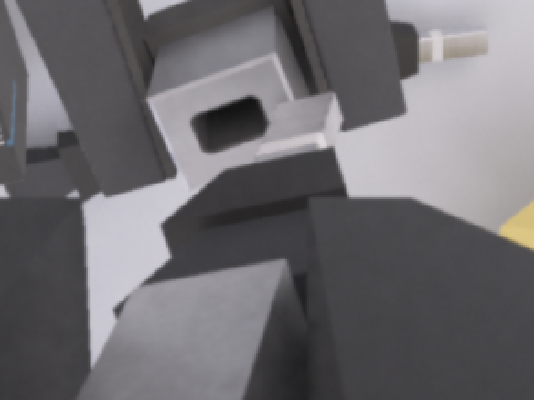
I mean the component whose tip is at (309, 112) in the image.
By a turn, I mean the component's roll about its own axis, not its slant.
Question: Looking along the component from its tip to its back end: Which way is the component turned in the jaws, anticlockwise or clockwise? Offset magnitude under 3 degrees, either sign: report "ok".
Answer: clockwise

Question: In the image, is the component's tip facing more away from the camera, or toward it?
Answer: away
